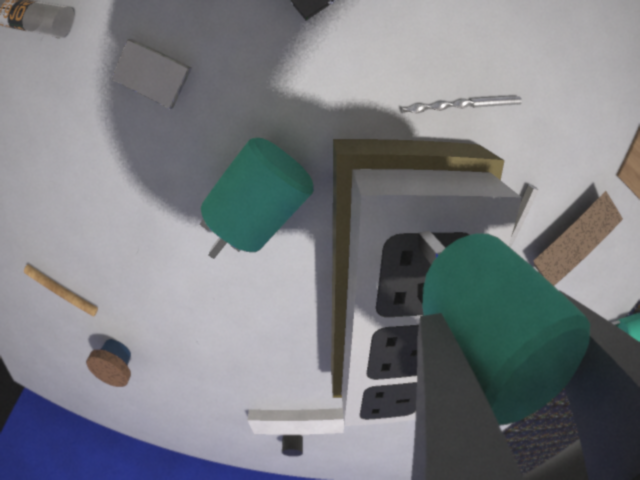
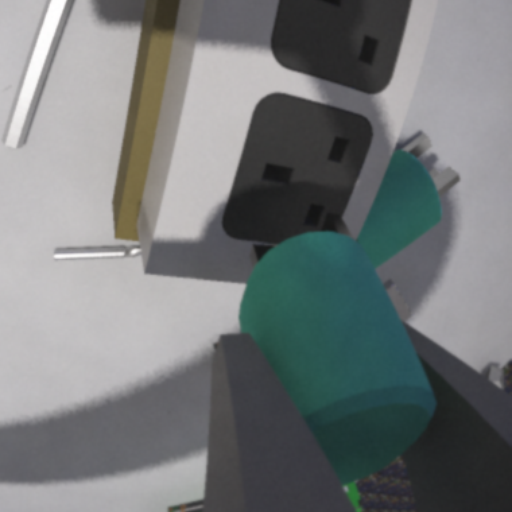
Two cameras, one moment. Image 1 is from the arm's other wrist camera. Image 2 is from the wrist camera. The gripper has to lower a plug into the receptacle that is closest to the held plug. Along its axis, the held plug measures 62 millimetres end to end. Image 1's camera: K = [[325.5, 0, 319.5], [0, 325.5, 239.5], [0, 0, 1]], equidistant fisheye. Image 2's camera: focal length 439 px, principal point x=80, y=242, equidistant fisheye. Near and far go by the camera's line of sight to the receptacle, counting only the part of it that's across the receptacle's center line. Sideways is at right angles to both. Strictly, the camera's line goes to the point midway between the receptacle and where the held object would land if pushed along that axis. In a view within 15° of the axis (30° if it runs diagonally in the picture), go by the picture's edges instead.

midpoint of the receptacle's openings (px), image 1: x=423, y=278
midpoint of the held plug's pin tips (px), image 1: x=445, y=260
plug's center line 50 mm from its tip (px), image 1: x=518, y=351
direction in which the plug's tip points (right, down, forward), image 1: [-0.11, -0.44, 0.89]
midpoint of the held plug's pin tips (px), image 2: x=288, y=251
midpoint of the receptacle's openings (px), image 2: x=300, y=178
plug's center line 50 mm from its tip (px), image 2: x=337, y=403
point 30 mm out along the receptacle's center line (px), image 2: x=348, y=234
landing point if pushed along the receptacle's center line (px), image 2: x=274, y=229
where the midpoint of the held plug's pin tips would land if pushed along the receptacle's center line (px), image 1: x=435, y=243
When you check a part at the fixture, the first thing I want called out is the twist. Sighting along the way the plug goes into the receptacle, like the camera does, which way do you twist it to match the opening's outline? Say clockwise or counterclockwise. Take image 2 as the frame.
clockwise
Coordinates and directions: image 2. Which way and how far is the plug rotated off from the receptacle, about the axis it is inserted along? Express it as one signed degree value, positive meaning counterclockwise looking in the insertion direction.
+6.8°
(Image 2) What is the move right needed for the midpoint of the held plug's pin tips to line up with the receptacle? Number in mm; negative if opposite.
15.4
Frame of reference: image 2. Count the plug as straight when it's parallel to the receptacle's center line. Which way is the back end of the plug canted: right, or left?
It's canted left.
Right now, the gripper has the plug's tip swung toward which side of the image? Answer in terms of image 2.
Right
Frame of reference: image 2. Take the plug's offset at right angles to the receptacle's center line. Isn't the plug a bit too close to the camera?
No
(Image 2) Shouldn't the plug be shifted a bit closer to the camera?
Yes
